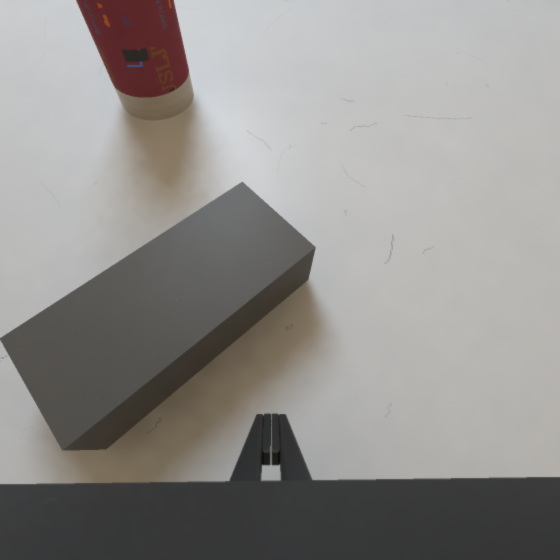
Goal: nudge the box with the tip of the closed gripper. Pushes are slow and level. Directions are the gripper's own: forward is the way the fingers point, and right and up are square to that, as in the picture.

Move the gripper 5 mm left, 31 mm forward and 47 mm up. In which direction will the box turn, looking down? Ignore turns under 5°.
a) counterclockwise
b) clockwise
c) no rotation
a
